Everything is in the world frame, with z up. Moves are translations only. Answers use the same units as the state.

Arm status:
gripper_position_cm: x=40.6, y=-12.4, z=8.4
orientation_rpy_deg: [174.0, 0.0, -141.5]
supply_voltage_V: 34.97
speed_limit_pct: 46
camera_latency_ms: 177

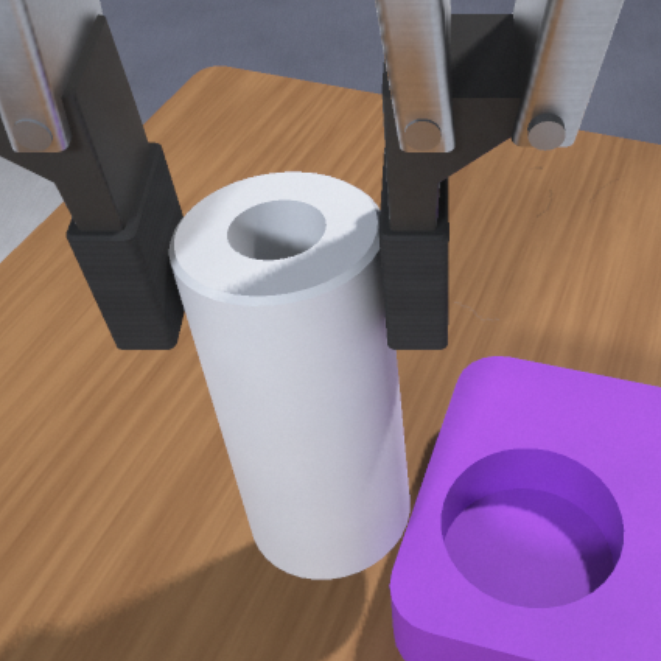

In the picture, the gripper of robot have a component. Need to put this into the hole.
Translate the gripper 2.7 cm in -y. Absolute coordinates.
x=40.6, y=-15.1, z=8.4
